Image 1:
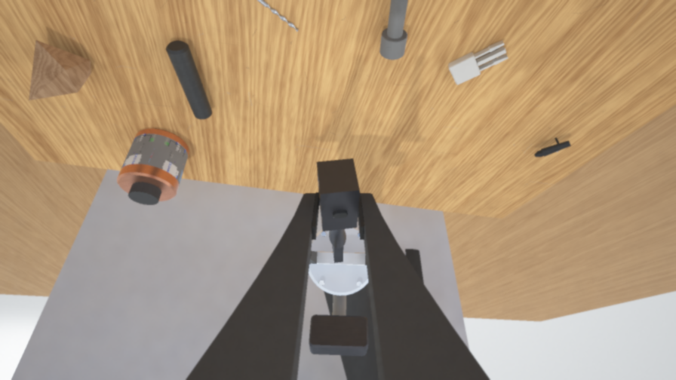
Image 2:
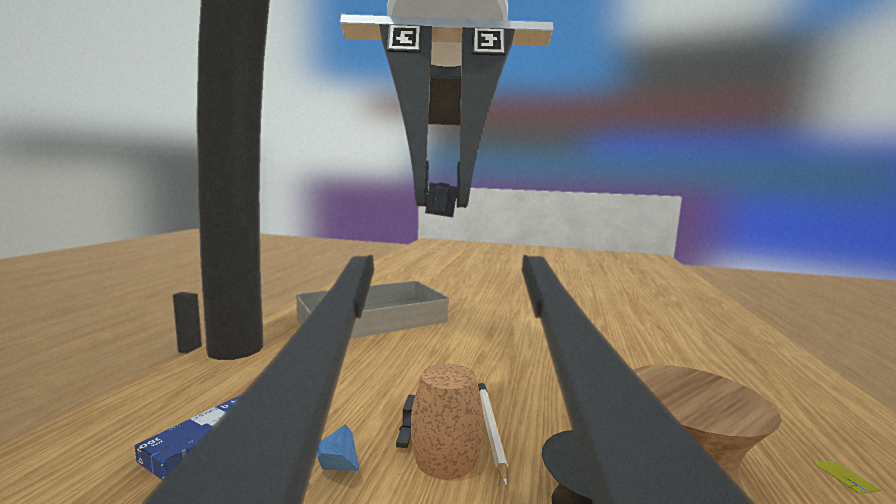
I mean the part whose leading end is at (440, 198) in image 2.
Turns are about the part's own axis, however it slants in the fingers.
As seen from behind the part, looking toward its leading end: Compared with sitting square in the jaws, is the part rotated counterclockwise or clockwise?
counterclockwise
